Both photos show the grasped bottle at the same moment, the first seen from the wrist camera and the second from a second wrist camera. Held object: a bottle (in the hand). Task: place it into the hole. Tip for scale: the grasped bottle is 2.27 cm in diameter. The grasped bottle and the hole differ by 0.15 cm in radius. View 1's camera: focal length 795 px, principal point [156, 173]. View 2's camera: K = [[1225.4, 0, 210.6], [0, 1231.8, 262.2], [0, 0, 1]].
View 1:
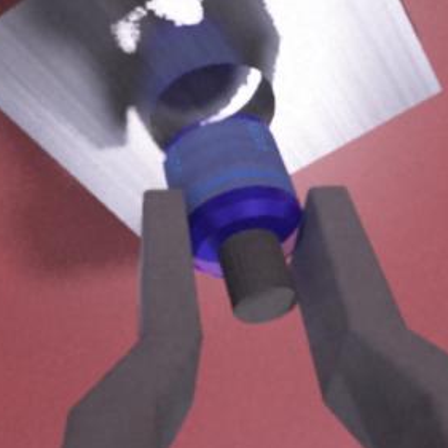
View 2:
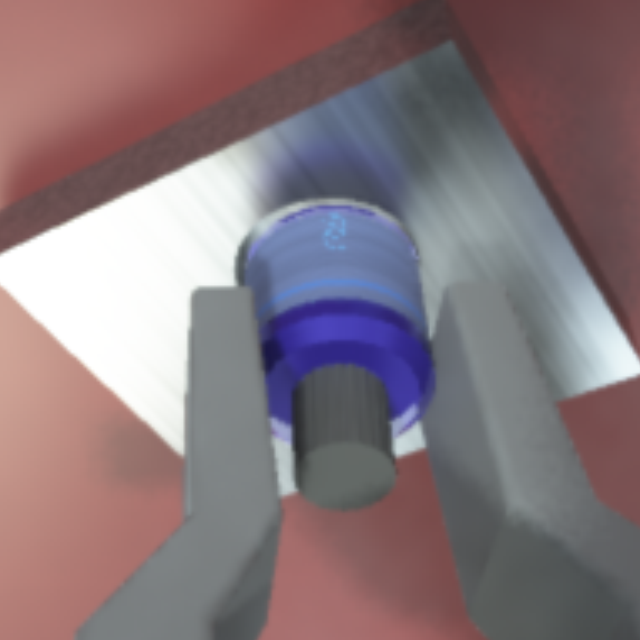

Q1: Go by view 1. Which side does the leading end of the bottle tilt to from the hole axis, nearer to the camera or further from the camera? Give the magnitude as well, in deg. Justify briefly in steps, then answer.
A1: If it were straight, the bottle would be seen about 44° from end-on
It's seen about 49° from end-on
Its rear end leans 49 - 44 = 5° further from the camera, so its leading end points nearer to the camera
Answer: Nearer, 5°
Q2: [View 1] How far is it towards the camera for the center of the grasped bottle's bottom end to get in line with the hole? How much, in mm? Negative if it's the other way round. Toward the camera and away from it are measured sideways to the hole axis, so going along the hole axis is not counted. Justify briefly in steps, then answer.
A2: View 1: leading end at [216, 147], hole at [213, 116]
View 2: leading end at [330, 265], hole at [326, 268]
Let g be the gap along the axis, d the offset away from view 1's camera, and s the offset to the right in view 1
s ≈ -1.4 mm
In view 1 it looks 5.9 mm out along the axis: 0.67 g + 0.75 d + 0.01 s = 5.9
In view 2 it looks -0.5 mm out along the axis: 0.7 g - 0.7 d + 0.13 s = -0.5
Solving: g = 3.9 mm, d = 4.4 mm
Answer: 4.4
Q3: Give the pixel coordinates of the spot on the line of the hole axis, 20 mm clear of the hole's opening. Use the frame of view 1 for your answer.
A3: [238, 186]
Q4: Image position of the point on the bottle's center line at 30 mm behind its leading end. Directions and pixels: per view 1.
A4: [255, 272]
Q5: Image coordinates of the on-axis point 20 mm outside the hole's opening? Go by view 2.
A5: [333, 380]
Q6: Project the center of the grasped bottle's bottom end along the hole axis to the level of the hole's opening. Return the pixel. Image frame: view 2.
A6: [329, 244]
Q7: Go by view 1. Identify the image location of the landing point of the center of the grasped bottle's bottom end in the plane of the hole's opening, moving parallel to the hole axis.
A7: [212, 134]
